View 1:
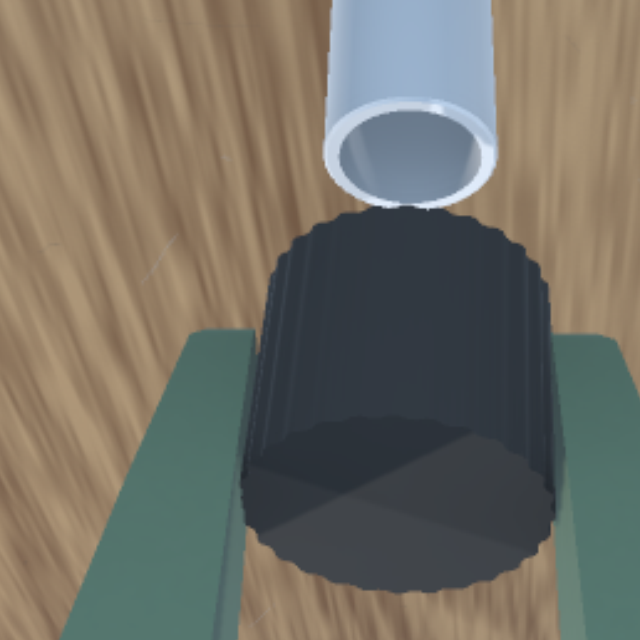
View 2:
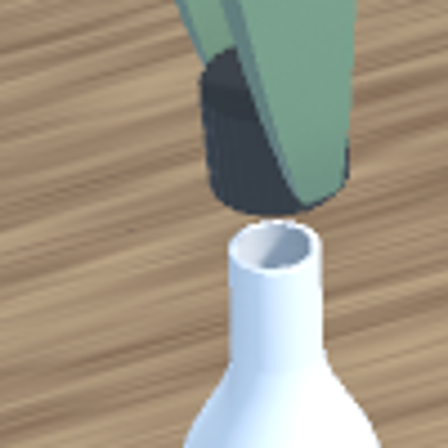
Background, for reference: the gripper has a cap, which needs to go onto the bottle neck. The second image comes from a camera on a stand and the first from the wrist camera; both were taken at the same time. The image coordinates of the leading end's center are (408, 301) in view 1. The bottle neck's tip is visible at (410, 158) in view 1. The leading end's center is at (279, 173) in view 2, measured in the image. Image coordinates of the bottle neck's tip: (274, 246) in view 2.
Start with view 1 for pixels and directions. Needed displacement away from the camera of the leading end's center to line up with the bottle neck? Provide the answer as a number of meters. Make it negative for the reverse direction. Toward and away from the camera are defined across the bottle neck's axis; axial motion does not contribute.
-0.0008
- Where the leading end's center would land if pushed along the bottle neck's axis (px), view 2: (280, 244)
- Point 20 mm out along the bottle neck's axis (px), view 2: (270, 106)
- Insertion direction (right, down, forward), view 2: [0.15, 0.74, 0.66]
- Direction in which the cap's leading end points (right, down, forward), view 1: [0.06, -0.67, 0.74]
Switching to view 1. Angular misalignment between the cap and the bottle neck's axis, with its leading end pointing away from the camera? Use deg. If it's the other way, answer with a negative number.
4.3
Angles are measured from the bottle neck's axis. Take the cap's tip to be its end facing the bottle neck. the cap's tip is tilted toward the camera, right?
no
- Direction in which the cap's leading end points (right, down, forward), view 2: [0.21, 0.69, 0.70]
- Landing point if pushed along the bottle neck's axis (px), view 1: (409, 167)
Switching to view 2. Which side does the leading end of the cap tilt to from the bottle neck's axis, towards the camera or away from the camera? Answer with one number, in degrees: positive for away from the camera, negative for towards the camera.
3.9
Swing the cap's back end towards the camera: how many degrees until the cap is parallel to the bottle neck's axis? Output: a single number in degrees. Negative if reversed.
-3.9
